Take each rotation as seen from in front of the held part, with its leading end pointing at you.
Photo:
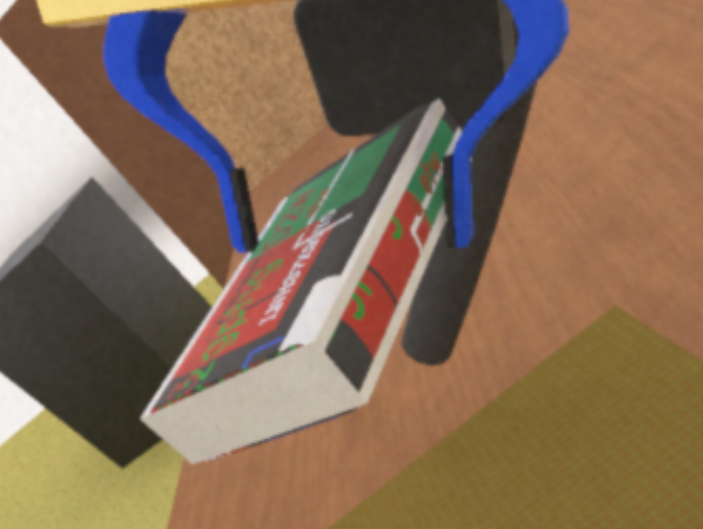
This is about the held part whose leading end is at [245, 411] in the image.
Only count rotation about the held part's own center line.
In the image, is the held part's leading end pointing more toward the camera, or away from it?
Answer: toward
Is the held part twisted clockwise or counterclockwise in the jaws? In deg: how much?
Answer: counterclockwise, 25°
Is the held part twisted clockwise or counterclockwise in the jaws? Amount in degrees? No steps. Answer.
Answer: counterclockwise, 25°
